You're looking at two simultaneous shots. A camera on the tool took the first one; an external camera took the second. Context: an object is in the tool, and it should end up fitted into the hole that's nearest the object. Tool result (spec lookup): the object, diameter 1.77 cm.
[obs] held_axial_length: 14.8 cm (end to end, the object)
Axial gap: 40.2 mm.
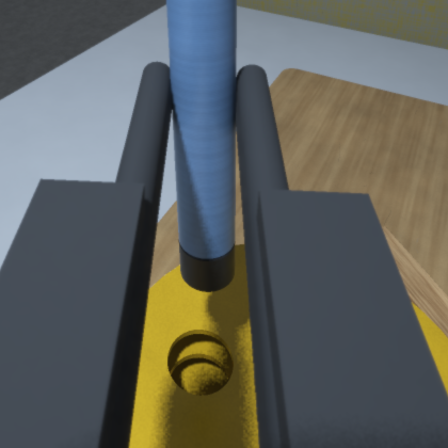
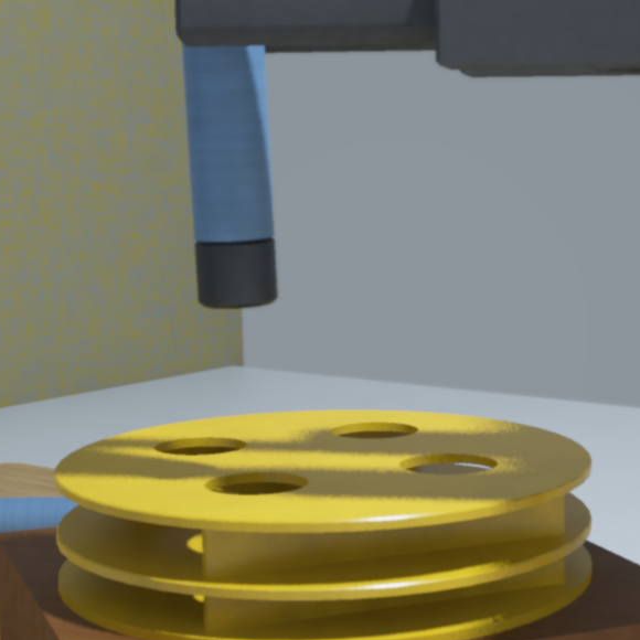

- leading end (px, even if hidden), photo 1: (207, 271)
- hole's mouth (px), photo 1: (200, 360)
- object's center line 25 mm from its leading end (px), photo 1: (206, 210)
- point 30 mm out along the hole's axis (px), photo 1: (202, 301)
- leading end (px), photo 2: (238, 303)
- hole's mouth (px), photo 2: (256, 483)
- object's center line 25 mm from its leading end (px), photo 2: (231, 190)
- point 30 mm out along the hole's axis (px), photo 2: (253, 350)
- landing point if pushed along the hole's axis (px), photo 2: (243, 481)
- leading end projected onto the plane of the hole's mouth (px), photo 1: (204, 351)
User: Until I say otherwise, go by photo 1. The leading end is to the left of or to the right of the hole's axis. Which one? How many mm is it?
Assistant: 1 mm right
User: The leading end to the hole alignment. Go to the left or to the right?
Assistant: left
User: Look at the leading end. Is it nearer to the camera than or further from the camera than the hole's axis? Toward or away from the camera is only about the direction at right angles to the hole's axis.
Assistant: further
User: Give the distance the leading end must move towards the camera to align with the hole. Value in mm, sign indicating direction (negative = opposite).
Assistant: 4
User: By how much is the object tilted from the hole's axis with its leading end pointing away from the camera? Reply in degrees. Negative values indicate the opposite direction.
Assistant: -1
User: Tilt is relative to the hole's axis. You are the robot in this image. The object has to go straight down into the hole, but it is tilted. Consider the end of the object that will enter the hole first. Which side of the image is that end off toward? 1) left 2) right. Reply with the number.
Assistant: 2
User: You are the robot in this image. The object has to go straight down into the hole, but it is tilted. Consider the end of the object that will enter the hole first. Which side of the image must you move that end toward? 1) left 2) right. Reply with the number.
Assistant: 1
